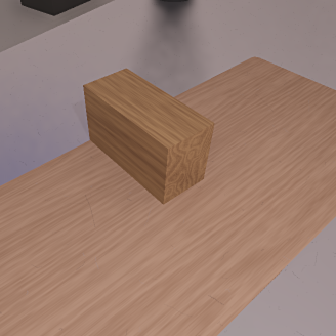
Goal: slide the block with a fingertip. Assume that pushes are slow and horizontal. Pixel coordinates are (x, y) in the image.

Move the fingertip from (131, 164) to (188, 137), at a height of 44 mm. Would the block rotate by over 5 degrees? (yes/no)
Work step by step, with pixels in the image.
In the image, it goes mostly right.
The center of mass is at (143, 132). Projected to the push's height, it's at (144, 126).
The push's line passes below the center of mass.
Pushing right, below the center of mass, turns it counterclockwise.
Answer: yes
